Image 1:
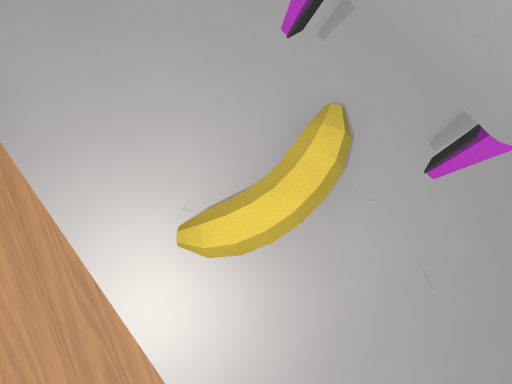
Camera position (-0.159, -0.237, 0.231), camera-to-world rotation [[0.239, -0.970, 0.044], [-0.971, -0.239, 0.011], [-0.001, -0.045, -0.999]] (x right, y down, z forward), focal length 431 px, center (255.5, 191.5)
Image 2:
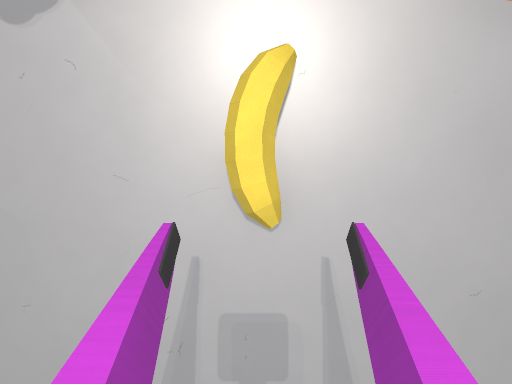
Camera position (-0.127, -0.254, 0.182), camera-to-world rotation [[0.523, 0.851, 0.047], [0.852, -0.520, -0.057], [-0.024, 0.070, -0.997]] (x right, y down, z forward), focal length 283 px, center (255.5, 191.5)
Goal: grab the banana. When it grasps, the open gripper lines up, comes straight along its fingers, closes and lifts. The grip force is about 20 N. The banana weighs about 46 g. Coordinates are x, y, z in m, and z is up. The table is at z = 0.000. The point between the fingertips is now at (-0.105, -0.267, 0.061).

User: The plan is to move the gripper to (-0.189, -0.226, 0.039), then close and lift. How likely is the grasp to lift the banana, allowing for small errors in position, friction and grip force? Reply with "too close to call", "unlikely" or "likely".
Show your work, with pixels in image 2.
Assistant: Open fingertips: (169, 34) and (320, 32)
Their height above the table: 0.039 m
Way in: clear.
Between the pads: nothing. They close 0.015 m to the side of it.
Answer: unlikely

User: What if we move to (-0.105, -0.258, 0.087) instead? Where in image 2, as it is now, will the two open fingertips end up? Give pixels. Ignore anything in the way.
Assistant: (176, 233) and (395, 233)
